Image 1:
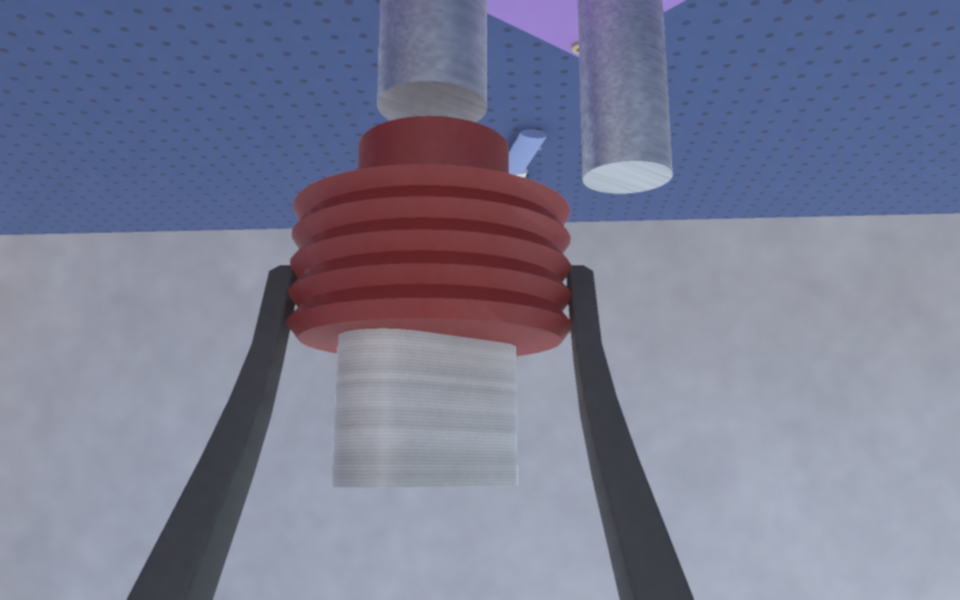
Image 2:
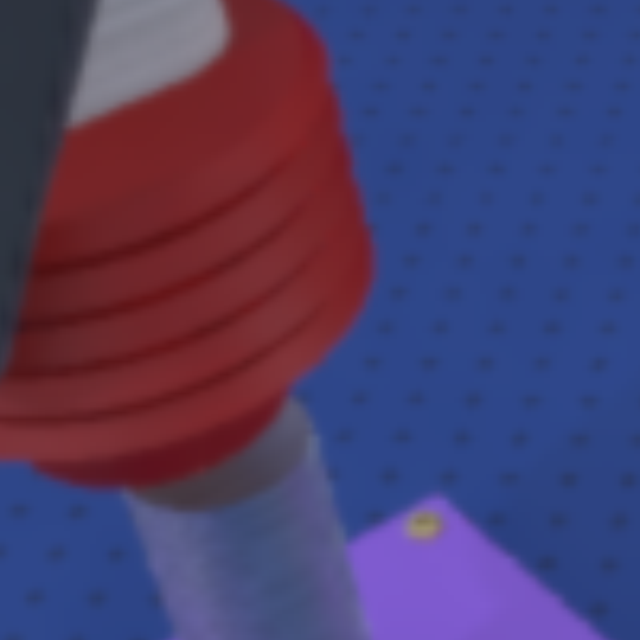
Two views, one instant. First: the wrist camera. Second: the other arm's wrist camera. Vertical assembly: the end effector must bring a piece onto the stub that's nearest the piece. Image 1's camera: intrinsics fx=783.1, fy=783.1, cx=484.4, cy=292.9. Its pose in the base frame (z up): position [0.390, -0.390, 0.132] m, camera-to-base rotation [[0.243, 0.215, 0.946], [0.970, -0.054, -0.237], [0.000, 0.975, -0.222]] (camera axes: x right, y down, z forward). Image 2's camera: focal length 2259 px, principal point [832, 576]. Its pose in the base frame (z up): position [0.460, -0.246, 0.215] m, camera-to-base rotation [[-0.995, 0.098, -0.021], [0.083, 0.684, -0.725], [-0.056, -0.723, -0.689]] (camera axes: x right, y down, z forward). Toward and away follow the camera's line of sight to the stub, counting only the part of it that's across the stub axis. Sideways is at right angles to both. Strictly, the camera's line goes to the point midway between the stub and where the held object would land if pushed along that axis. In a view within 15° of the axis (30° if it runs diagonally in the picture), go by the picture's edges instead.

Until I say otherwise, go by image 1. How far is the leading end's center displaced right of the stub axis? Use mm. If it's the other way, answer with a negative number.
0
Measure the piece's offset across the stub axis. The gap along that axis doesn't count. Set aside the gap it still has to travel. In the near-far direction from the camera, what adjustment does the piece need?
Move it nearer the camera.
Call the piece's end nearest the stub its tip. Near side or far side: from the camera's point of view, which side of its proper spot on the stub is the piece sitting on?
Far side
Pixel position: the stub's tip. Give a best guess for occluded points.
[432, 107]
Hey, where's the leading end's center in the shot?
[434, 148]
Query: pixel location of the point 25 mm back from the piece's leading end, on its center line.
[432, 275]
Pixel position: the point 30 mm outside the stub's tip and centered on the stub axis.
[429, 263]
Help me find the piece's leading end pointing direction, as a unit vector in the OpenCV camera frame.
[0.00, -0.98, 0.22]
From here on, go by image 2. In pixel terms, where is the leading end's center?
[154, 400]
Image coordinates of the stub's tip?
[214, 446]
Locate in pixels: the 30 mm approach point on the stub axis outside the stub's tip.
[138, 206]
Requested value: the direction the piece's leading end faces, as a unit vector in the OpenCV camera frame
[0.06, 0.72, 0.69]
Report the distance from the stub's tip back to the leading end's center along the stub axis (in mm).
6
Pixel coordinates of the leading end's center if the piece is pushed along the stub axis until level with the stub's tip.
[168, 444]
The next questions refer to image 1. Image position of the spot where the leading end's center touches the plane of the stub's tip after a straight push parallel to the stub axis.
[434, 119]
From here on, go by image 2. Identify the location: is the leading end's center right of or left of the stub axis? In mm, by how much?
4 mm left
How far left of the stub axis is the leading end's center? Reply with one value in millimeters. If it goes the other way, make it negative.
4
